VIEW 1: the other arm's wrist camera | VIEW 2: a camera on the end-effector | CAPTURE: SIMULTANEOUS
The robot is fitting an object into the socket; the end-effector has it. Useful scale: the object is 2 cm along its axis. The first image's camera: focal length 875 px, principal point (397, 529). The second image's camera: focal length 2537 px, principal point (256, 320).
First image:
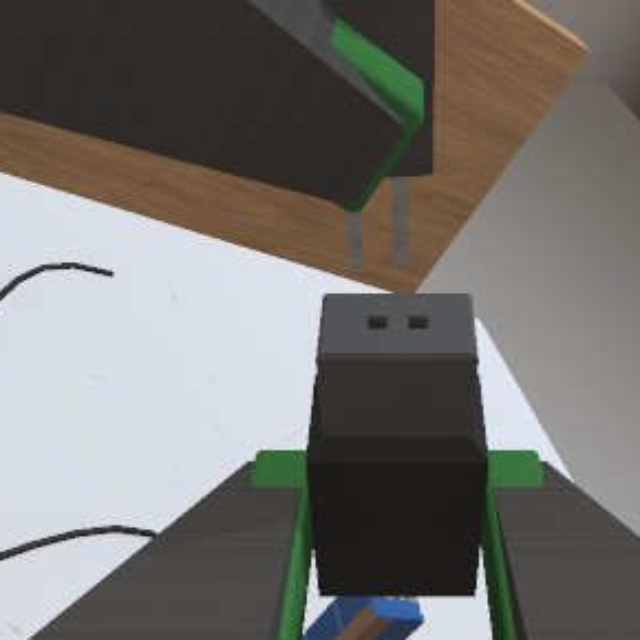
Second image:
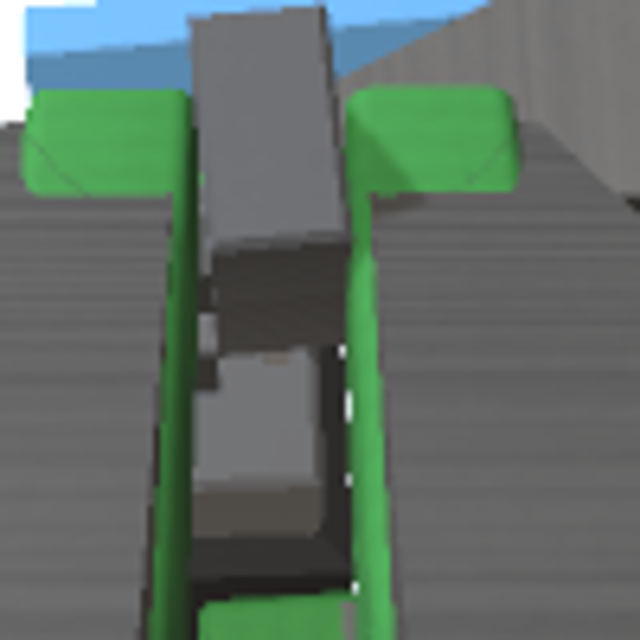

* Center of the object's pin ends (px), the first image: (379, 264)
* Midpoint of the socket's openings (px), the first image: (397, 322)
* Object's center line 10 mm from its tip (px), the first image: (373, 133)
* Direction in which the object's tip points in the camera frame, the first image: [0.02, 0.69, 0.72]
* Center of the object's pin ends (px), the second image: (270, 309)
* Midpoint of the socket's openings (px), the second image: (198, 333)
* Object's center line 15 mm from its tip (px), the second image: (269, 179)
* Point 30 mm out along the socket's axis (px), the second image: (170, 36)
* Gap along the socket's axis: 7 mm
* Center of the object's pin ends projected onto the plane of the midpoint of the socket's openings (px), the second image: (270, 362)
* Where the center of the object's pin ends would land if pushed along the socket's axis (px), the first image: (380, 341)

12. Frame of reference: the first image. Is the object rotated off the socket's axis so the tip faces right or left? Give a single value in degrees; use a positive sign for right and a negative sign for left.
1

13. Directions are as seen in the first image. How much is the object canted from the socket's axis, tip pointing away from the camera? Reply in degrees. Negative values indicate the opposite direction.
0

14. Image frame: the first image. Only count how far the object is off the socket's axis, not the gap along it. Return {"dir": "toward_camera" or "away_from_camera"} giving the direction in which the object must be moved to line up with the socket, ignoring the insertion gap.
{"dir": "away_from_camera"}

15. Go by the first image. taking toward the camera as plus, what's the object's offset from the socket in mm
+3 mm

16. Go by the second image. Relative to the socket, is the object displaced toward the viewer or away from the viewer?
Toward the viewer

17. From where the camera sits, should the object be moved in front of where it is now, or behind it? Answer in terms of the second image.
behind
